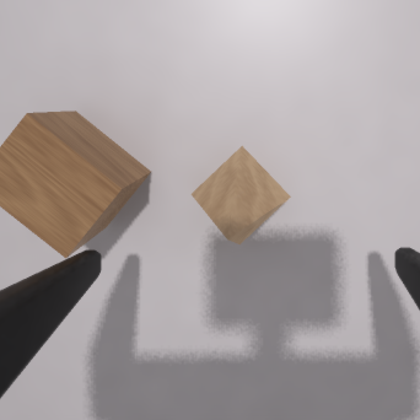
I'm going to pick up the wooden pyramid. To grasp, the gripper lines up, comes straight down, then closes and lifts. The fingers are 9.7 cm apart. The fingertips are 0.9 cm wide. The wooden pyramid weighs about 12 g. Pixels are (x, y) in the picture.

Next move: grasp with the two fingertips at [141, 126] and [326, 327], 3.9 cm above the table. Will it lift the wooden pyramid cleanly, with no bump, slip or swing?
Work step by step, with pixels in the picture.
Way in: clear.
The fingers overlap it by 2.1 cm from their tips.
Width at the pads: 1.1 cm
Once gripped, the pads press on it about 15° from head-on.
Weight: about 12 g
Center of mass: [238, 203], 0.2 cm horizontally from the middle of where it's gripped
The pads can hold that.
Answer: Yes.
